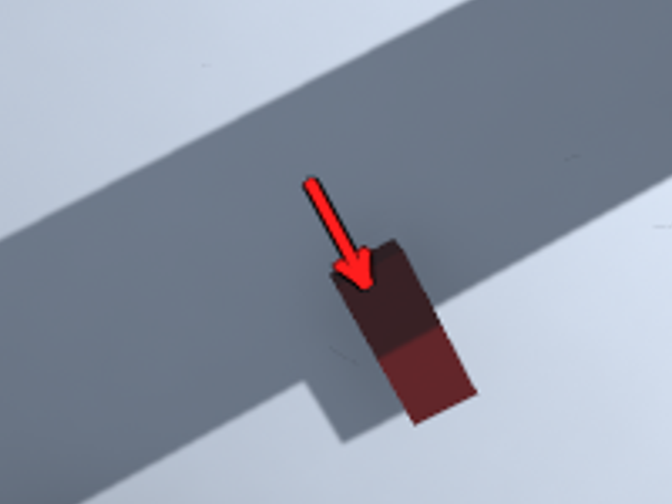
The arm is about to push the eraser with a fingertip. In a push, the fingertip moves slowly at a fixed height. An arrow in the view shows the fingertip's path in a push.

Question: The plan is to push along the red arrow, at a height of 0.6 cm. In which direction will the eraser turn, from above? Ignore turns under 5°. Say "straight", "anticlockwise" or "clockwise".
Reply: straight
